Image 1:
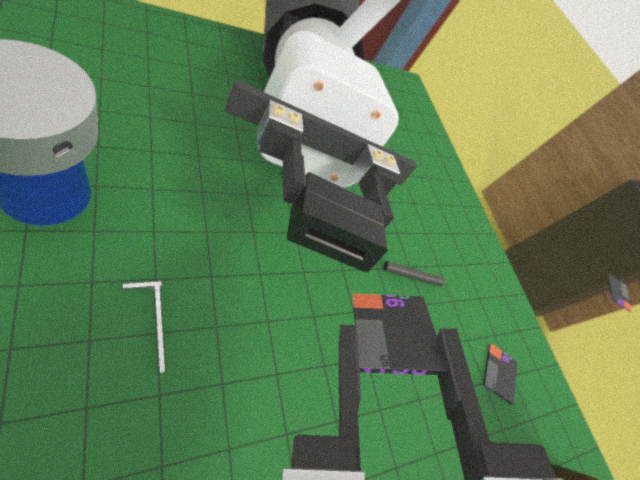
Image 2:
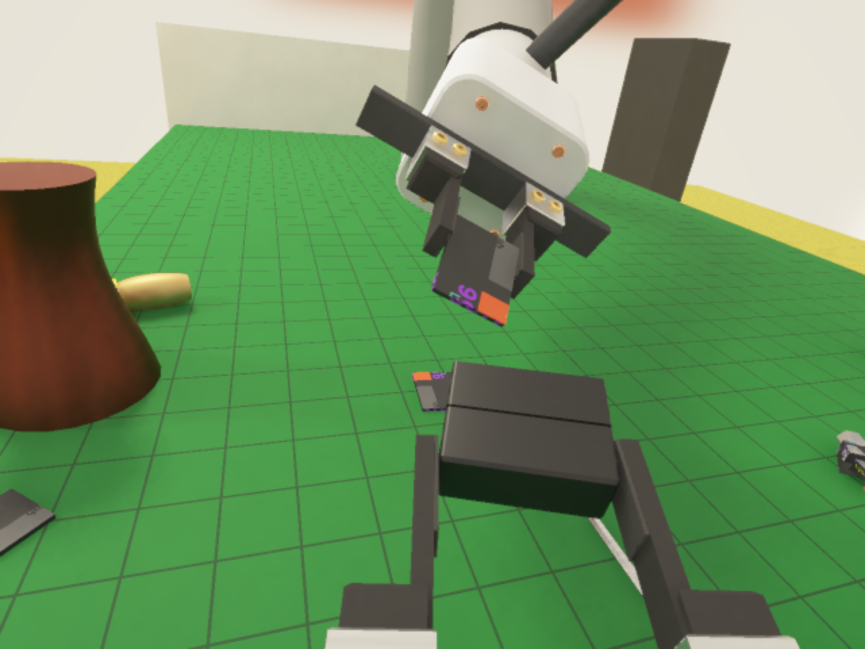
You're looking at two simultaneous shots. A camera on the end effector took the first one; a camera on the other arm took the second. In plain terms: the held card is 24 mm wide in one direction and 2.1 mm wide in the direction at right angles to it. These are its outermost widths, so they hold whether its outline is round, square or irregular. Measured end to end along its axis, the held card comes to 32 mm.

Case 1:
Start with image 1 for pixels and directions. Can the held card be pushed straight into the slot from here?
Not yet. Tilt the held card's rear end 2° left and 12° away from the camera, pivoting on its leading end. Twist it 27° clockwise, as seen from its rear end. Move the held card 17.1 mm left and 4.5 mm toward the camera. Then guide it straight in.
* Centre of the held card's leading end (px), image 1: (387, 297)
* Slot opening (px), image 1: (337, 244)
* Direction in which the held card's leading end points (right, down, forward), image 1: [0.03, -0.48, 0.88]
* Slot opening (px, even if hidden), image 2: (523, 390)
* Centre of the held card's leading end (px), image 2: (468, 308)
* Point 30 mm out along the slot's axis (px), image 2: (524, 314)
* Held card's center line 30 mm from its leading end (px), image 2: (486, 237)
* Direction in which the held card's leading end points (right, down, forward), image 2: [-0.23, 0.77, -0.60]
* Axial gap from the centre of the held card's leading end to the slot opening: 23.1 mm
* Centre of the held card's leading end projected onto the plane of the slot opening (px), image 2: (460, 366)
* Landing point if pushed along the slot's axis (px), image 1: (382, 250)
